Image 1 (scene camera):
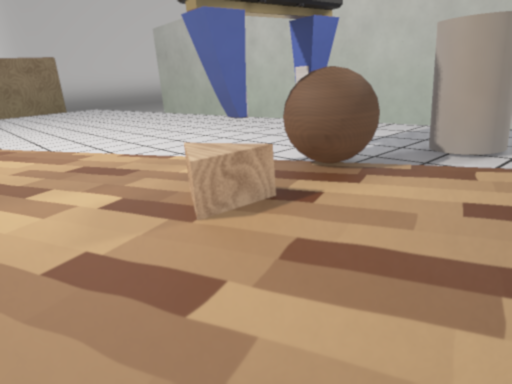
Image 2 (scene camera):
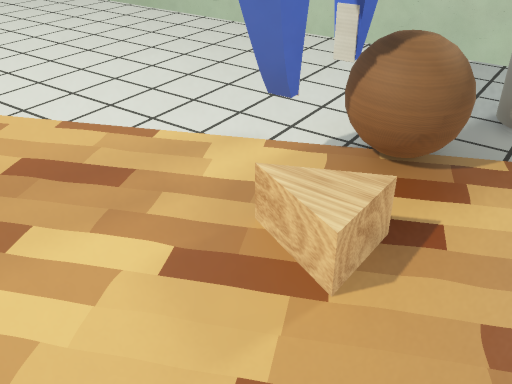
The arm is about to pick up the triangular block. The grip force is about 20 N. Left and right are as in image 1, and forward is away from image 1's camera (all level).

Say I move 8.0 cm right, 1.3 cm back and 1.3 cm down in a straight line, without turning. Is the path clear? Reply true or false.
false
